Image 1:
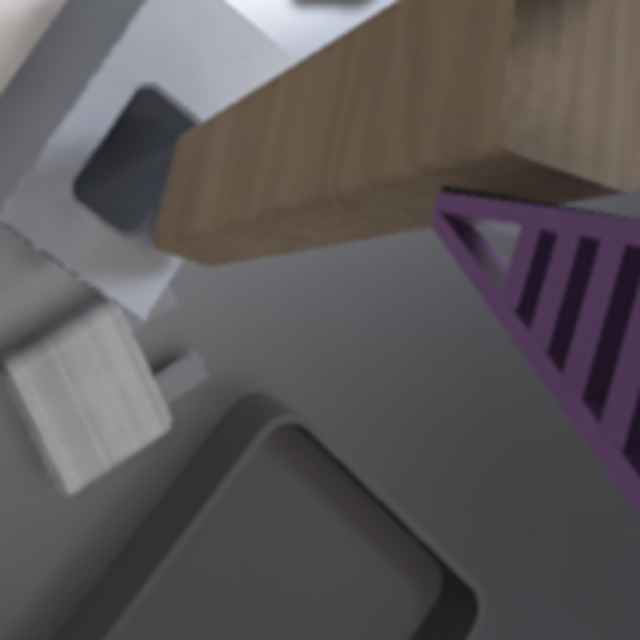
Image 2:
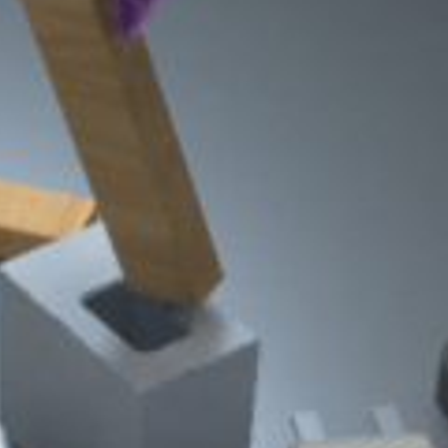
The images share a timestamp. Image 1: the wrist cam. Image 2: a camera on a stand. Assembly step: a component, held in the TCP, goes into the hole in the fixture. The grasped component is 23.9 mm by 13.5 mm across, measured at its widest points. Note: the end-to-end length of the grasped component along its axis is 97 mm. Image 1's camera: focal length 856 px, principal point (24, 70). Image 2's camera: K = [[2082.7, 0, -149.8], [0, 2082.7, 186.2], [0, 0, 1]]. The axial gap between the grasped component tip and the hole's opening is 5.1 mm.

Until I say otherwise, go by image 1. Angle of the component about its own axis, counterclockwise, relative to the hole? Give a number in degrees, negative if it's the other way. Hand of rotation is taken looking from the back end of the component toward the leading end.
+15.5
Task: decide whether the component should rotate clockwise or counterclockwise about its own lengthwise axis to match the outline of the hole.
Clockwise
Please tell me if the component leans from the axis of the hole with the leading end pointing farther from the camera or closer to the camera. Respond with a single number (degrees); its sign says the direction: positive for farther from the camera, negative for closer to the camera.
+11.2
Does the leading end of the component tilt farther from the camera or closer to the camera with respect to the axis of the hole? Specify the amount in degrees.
Farther, 11.2°
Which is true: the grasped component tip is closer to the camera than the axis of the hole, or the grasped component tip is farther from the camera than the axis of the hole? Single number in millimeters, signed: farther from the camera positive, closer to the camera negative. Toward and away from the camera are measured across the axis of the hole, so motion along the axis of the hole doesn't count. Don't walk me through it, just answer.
+11.8
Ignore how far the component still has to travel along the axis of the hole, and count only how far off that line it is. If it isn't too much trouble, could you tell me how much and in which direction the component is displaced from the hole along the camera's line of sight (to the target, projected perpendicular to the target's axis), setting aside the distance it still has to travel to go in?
11.8 mm away from the camera
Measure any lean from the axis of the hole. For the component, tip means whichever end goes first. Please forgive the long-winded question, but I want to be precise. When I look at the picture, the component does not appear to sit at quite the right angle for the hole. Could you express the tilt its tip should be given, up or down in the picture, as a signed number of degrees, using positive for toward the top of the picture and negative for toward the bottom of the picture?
+14.0°
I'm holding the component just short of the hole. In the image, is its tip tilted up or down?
Down
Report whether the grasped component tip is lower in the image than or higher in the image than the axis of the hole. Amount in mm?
Lower, 4.5 mm
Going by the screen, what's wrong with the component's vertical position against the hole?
It's low
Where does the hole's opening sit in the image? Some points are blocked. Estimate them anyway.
(138, 160)
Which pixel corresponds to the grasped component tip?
(196, 199)
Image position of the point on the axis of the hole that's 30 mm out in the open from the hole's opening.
(214, 178)
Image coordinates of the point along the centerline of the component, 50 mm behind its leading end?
(322, 149)
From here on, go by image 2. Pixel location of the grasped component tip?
(175, 281)
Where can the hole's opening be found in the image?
(135, 314)
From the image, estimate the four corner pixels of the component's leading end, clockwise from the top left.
(153, 255), (226, 275), (197, 308), (124, 288)
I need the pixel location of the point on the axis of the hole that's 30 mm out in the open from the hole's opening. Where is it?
(140, 220)
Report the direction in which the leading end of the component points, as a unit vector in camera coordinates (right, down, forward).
[0.35, 0.77, 0.54]
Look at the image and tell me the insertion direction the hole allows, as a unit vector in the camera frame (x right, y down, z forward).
[0.04, 0.81, 0.58]
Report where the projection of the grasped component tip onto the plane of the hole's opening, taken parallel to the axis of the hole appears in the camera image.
(174, 297)
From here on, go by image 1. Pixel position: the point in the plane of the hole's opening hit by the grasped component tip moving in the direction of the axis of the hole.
(184, 196)
